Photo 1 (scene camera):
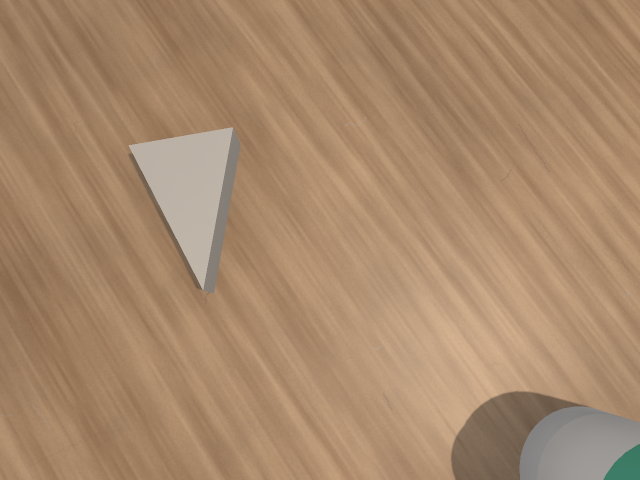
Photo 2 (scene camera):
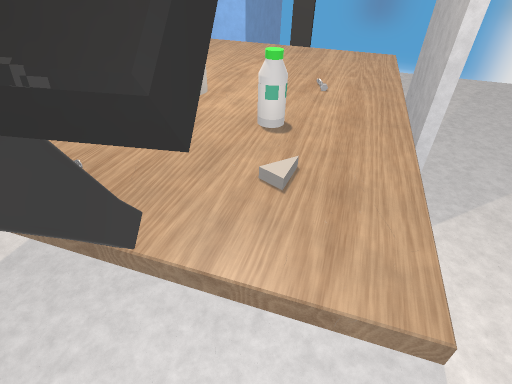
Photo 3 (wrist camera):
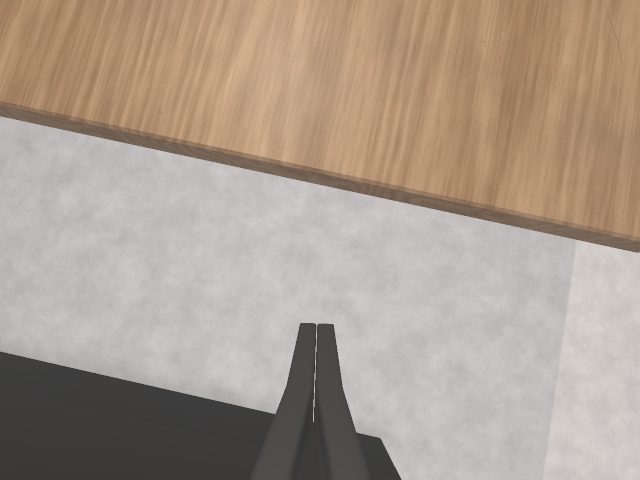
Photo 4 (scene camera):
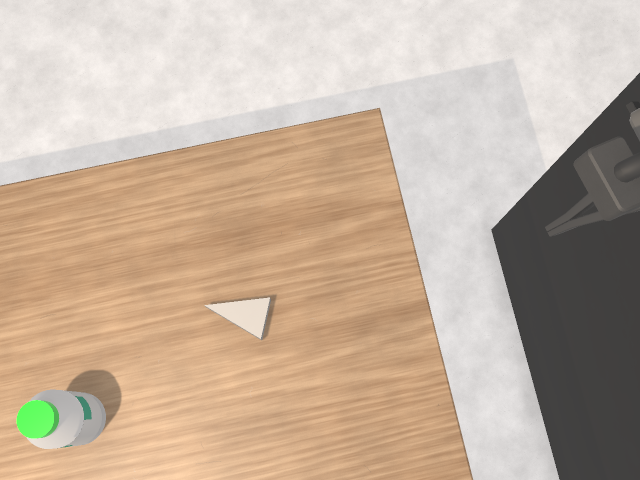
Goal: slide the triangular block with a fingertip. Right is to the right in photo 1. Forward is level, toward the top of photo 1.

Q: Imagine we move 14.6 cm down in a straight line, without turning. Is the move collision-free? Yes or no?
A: No
